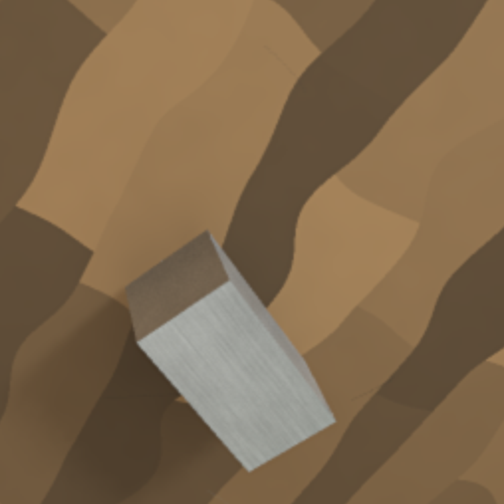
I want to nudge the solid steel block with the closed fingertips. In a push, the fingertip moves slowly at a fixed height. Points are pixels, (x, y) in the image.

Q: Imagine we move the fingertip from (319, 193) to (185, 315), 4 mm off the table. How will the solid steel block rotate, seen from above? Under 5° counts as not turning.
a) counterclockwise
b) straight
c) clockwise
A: a
